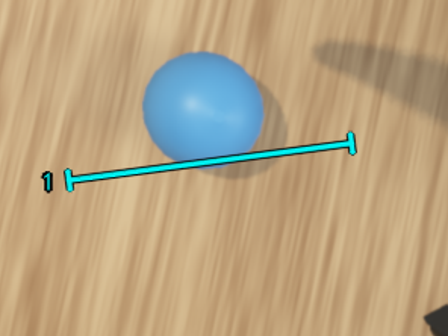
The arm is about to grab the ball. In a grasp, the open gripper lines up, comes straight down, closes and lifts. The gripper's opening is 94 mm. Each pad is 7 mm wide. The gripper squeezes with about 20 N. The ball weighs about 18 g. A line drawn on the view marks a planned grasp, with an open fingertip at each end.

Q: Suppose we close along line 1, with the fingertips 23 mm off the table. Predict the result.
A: It slips out as the fingers close.
